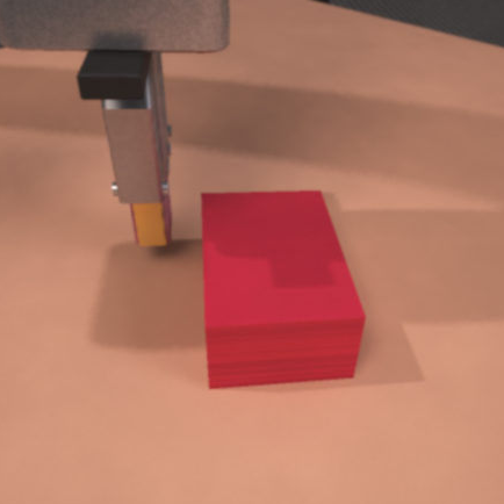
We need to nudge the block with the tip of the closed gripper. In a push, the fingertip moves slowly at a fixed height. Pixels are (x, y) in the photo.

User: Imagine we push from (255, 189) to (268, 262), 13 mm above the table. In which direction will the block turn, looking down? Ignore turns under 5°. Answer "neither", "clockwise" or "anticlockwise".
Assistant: neither
